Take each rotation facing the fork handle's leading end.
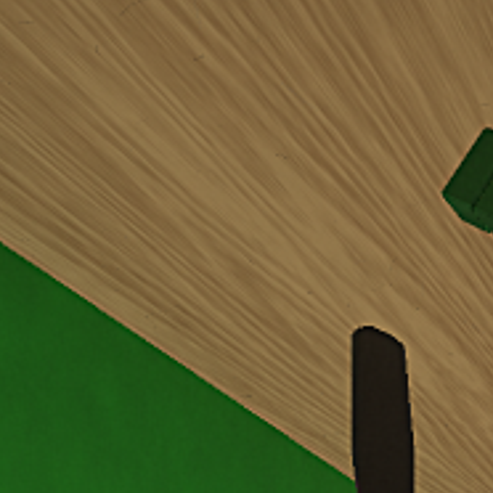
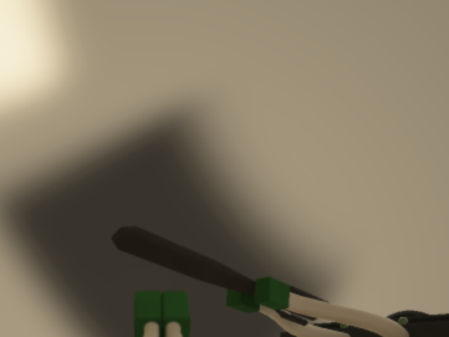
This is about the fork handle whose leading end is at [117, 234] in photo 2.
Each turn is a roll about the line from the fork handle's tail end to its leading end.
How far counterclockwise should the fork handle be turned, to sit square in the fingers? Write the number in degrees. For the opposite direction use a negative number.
-26
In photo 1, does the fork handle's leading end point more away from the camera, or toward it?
away
